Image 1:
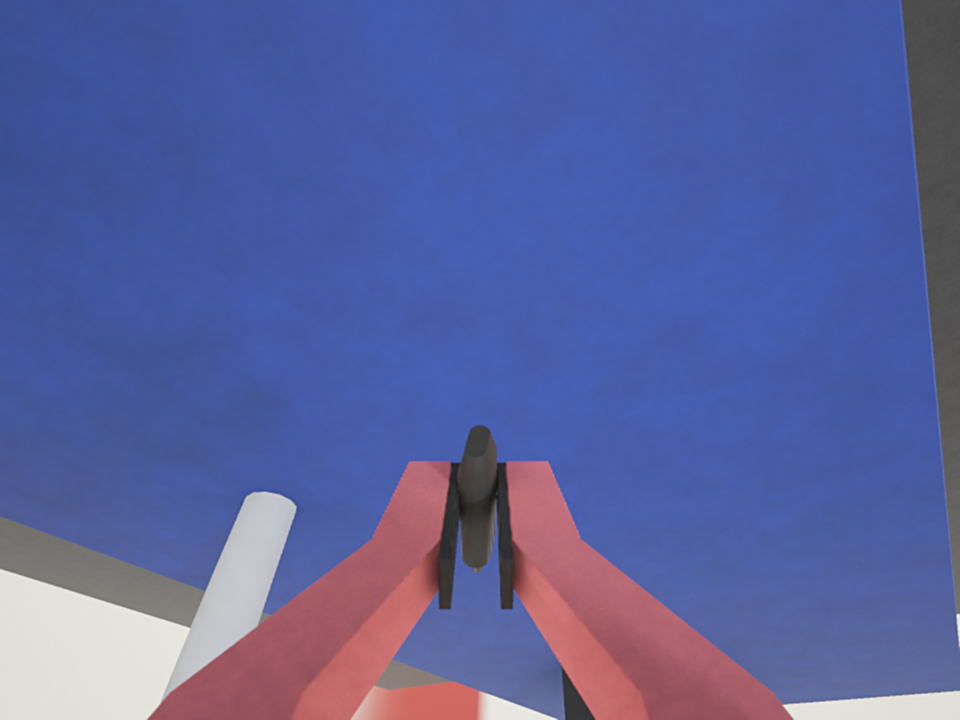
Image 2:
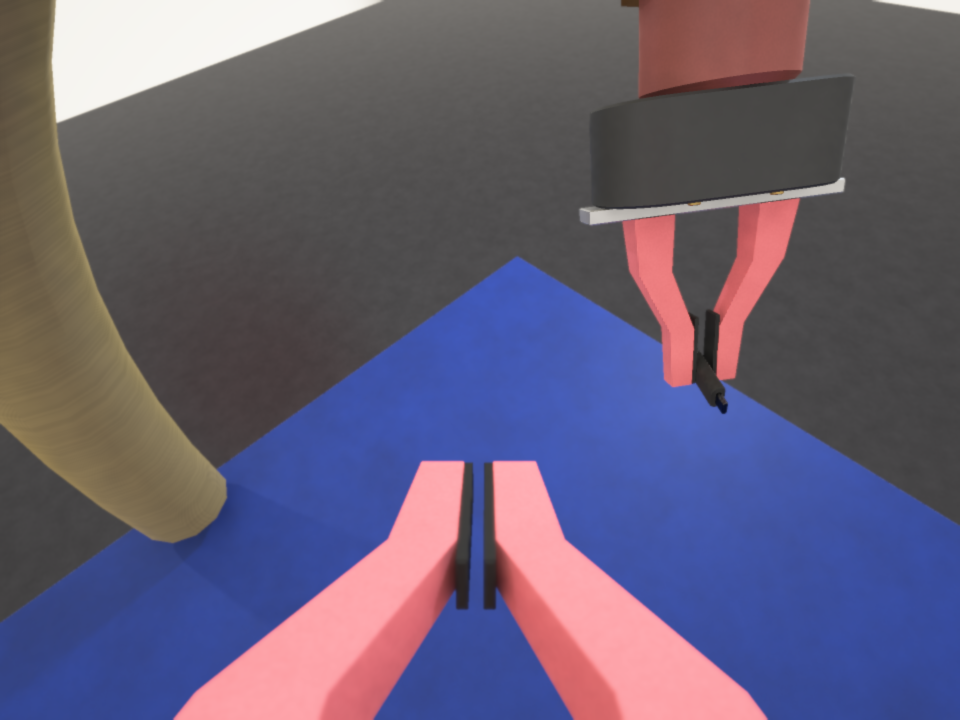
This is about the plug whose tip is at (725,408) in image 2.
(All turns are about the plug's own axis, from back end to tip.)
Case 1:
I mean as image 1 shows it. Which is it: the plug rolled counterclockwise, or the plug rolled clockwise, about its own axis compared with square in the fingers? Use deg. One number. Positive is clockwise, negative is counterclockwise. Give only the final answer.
10

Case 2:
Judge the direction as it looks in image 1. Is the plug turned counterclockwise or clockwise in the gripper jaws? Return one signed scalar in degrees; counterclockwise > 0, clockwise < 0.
-10

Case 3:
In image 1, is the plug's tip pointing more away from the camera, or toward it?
away

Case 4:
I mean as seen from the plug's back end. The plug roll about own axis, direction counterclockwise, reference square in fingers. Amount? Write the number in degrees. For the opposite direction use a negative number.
-10
